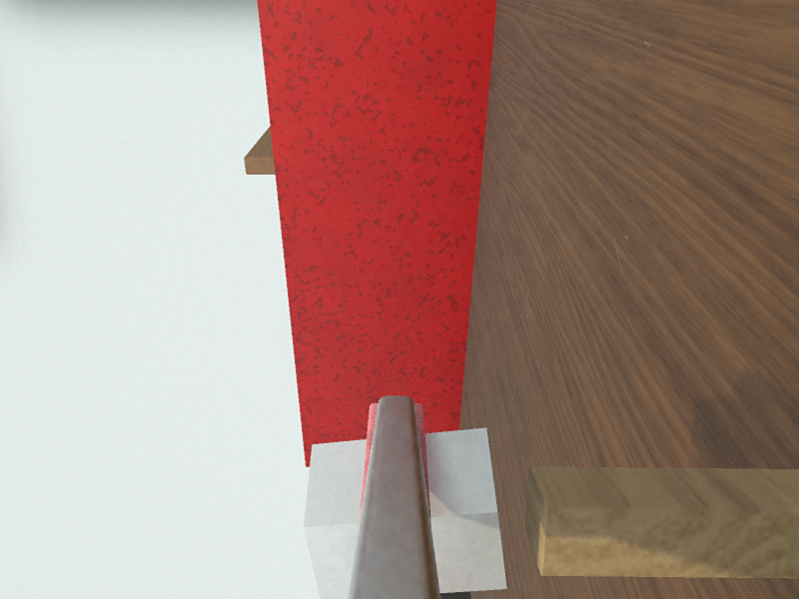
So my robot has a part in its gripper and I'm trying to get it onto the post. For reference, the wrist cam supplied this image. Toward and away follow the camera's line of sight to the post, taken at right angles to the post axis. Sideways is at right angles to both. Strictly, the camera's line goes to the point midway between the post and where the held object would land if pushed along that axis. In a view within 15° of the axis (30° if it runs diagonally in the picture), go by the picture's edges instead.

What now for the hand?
Tilt the part's rear end 4.9° toward the top of the picture and 9.1° toward the viewer, pivoting on its leading end. Turn it 33.8° anticlockwise, as seen from its rear end. Move the part 3 mm toward the bottom of the picture and 4 mm toward the viewer. Then guide it straight on.
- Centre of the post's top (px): (535, 518)
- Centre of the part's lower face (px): (497, 500)
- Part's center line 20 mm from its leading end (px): (384, 509)
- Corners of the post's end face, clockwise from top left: (529, 464), (548, 506), (542, 578), (524, 528)
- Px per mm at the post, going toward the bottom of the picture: 6.5
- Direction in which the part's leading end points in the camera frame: [0.99, -0.12, -0.12]
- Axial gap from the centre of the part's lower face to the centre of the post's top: 6 mm
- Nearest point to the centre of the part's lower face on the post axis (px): (502, 518)
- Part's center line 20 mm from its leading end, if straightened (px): (382, 499)
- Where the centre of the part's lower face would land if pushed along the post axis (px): (528, 500)
